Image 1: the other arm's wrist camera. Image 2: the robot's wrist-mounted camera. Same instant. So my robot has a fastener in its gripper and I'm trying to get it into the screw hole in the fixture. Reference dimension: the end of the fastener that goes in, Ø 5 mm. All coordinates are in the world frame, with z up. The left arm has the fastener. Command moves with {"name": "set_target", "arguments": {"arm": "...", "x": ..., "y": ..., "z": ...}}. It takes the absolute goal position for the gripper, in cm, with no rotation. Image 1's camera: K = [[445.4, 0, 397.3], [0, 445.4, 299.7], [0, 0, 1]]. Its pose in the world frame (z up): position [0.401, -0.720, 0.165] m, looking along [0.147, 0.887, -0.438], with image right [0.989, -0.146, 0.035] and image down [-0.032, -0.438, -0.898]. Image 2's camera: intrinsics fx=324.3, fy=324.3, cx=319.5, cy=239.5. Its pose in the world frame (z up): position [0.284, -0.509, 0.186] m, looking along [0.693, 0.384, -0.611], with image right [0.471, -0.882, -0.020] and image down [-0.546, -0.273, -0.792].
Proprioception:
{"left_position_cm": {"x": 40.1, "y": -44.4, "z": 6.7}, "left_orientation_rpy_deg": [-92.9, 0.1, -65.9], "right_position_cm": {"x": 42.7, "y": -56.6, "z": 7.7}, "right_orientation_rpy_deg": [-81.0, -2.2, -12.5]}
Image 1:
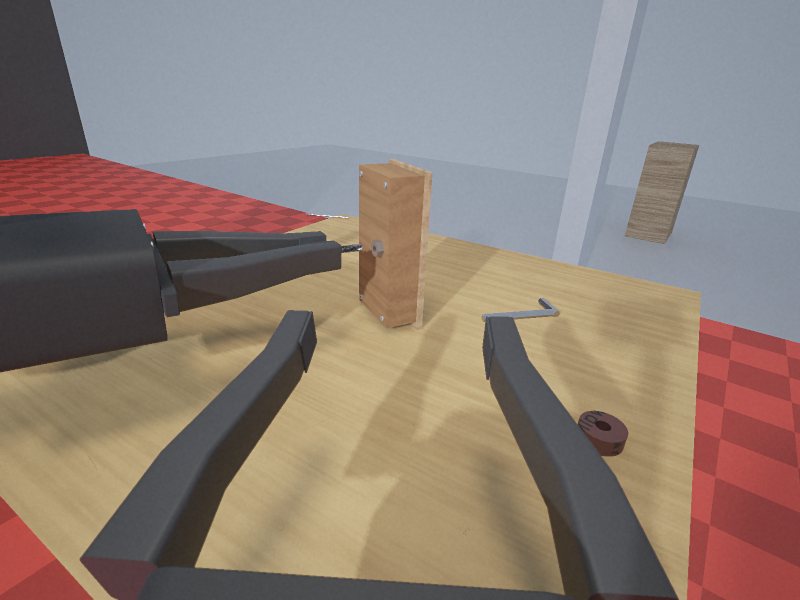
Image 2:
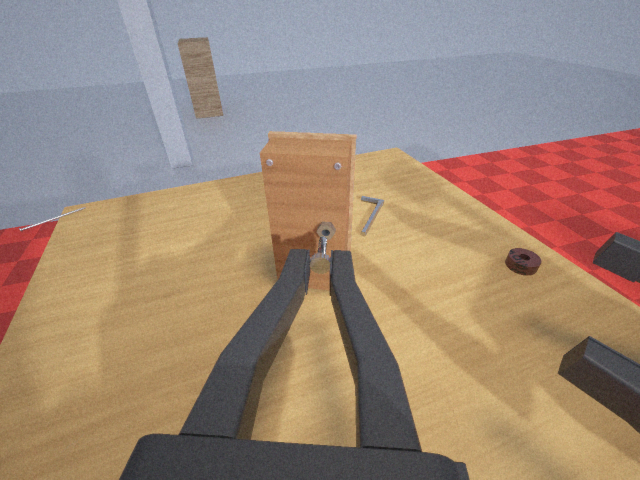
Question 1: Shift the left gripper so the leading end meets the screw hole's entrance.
{"name": "set_target", "arguments": {"arm": "left", "x": 41.0, "y": -44.1, "z": 6.5}}

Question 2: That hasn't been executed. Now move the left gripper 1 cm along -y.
{"name": "set_target", "arguments": {"arm": "left", "x": 40.1, "y": -45.4, "z": 6.7}}
